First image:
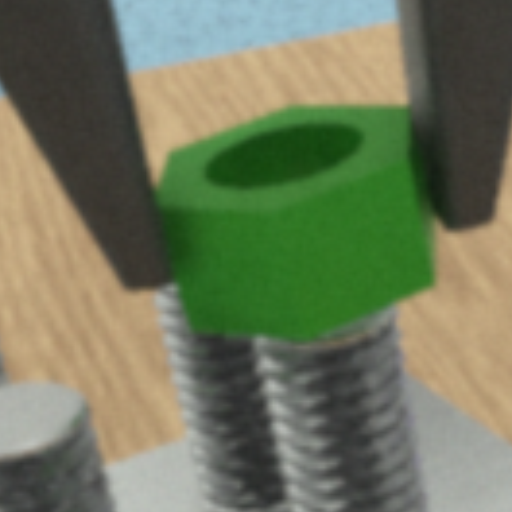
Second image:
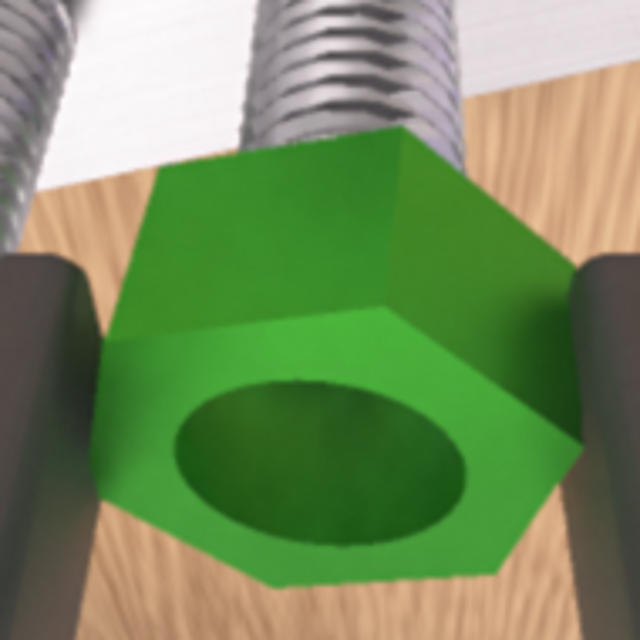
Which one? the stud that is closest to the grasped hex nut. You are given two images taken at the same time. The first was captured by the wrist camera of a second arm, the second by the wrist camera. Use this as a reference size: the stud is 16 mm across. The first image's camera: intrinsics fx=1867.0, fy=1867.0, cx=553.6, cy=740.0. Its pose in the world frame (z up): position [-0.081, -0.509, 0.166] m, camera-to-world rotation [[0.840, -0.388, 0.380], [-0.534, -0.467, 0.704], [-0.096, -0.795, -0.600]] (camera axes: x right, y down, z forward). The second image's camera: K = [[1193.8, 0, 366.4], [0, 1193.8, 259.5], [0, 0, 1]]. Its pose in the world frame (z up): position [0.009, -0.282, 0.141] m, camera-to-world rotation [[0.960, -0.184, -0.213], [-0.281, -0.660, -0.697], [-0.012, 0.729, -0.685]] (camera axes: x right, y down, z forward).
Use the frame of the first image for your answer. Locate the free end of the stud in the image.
(323, 309)
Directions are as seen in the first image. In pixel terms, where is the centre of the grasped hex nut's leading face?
(317, 280)
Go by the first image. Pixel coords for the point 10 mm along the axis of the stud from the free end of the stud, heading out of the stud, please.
(306, 218)
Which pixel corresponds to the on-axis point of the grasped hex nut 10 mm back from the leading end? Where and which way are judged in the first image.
(292, 188)
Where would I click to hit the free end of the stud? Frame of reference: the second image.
(349, 227)
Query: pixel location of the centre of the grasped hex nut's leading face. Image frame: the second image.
(344, 290)
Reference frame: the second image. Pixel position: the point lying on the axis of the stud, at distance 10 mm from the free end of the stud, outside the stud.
(346, 346)
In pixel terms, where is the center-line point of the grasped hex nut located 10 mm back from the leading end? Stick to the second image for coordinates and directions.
(326, 418)
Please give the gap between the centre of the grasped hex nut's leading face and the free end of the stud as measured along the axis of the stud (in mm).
4.0
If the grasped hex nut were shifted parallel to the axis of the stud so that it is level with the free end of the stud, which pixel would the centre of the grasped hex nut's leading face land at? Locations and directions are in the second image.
(345, 245)
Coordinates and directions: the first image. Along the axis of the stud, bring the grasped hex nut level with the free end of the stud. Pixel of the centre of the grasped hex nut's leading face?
(323, 315)
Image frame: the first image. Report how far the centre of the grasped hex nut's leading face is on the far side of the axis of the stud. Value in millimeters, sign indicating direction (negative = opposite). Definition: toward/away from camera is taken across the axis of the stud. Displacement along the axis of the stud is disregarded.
-1.8
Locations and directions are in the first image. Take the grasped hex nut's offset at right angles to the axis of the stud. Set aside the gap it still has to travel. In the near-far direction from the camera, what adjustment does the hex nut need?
Move it farther from the camera.
